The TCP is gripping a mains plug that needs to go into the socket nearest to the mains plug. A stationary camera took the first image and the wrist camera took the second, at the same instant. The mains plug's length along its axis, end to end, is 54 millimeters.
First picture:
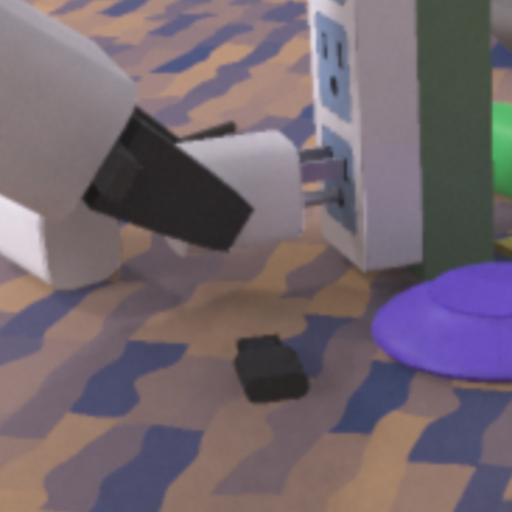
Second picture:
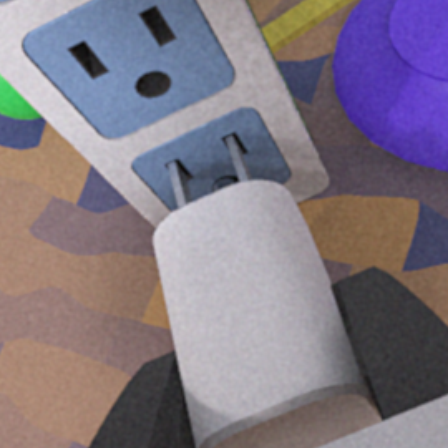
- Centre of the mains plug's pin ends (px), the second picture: (213, 169)
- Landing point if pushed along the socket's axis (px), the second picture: (213, 169)
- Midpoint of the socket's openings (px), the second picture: (216, 171)
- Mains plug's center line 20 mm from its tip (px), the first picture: (277, 185)
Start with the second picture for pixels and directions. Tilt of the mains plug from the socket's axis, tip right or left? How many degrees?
0 degrees
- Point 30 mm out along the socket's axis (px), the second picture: (256, 298)
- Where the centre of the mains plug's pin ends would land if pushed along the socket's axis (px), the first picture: (338, 176)
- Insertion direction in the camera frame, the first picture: [0.88, -0.19, 0.43]
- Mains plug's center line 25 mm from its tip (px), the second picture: (246, 273)
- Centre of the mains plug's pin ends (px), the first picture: (337, 176)
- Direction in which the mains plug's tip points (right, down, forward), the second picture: [-0.27, -0.70, 0.66]
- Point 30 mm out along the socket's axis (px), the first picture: (246, 193)
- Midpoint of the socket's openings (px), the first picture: (338, 179)
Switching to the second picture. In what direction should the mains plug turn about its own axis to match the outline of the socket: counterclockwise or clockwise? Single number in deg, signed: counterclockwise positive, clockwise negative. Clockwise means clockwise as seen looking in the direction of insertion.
2
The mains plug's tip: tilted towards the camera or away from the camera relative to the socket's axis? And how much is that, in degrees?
0 degrees
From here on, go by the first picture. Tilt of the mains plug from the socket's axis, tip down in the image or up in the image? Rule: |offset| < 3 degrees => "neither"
neither
